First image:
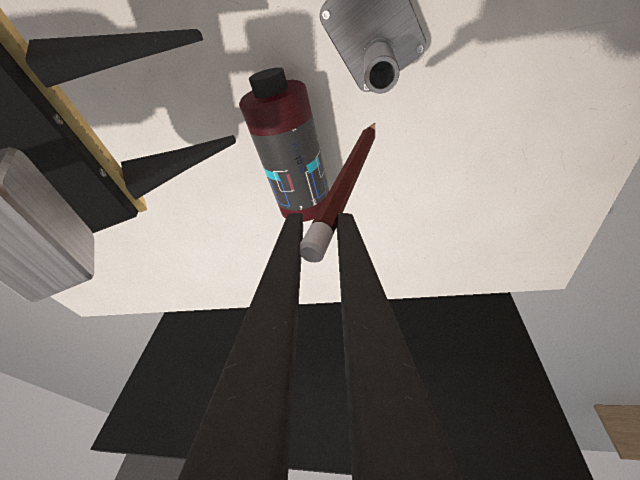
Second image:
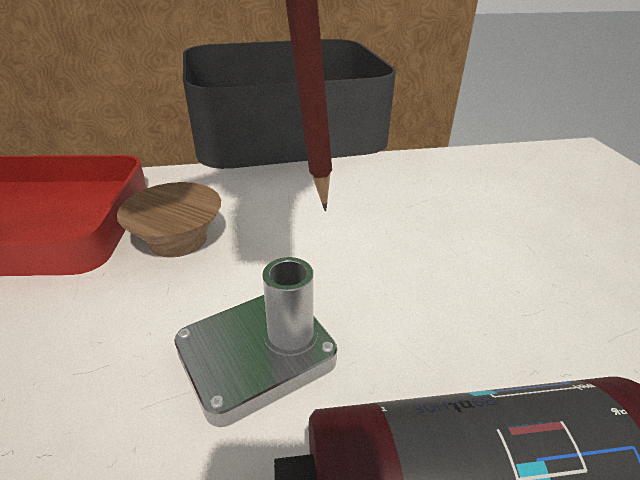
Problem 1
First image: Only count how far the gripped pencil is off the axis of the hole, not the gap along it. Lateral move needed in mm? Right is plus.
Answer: 7.7 mm
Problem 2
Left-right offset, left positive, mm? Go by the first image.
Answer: 7.7 mm
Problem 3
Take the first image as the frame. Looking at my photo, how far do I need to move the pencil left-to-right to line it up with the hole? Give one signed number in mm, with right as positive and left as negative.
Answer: +7.7 mm
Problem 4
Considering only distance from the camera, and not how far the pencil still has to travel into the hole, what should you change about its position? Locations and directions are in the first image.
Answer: Move it closer to the camera
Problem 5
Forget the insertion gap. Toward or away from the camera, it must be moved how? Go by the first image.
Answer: Toward the camera
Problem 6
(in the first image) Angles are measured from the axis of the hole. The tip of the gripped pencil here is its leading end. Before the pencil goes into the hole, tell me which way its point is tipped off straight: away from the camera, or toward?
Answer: Away
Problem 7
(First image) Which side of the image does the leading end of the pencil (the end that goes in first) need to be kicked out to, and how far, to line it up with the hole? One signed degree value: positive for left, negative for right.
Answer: 9.8°
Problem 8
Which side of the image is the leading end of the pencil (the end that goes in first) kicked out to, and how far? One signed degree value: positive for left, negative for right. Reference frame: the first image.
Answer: -9.8°
